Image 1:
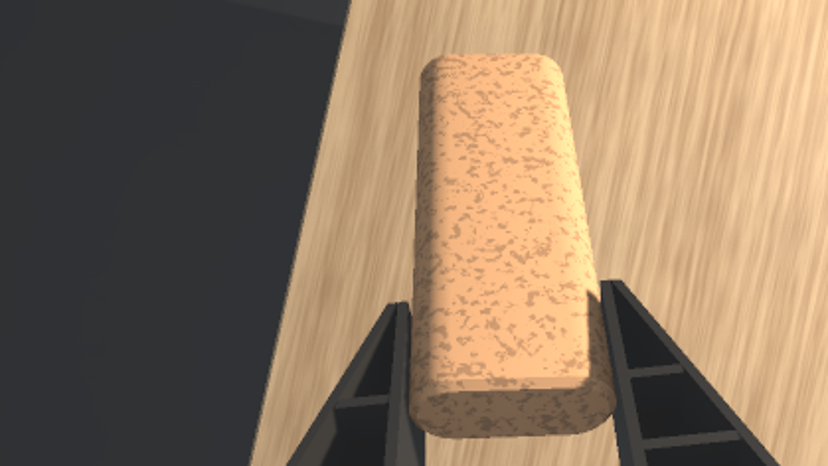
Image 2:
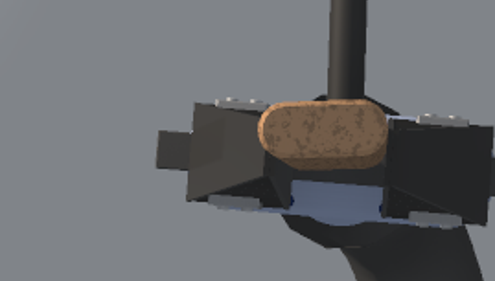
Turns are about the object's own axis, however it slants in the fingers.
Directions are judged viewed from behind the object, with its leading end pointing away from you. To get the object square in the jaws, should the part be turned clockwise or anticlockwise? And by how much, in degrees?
anticlockwise, 6°

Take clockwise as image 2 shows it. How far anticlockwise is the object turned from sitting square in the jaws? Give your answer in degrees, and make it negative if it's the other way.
6

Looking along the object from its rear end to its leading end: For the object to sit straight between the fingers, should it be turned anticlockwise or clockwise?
anticlockwise

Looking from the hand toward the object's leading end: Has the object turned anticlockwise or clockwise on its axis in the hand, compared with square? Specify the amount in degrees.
clockwise, 6°
